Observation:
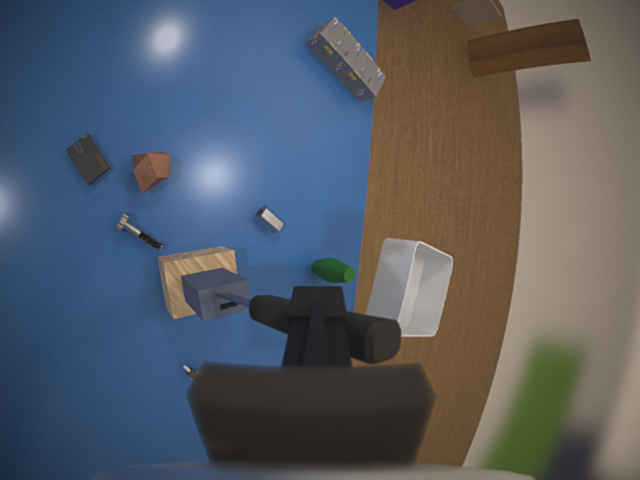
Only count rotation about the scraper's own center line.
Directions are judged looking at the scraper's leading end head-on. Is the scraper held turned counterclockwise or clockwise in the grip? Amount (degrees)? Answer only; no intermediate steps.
Counterclockwise, 13°
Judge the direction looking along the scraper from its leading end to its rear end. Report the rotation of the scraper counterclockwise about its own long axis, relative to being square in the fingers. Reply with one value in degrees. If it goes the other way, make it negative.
13
